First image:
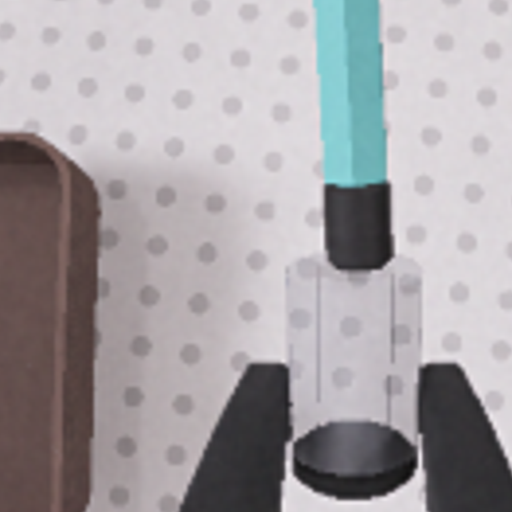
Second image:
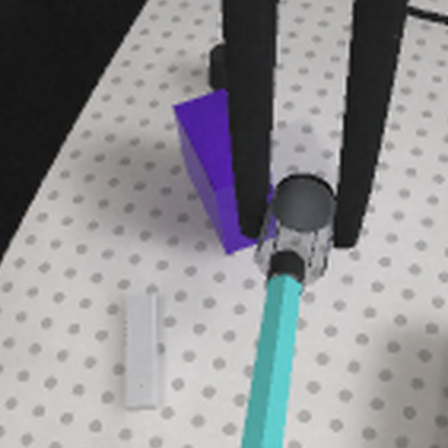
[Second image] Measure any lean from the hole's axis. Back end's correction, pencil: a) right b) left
b
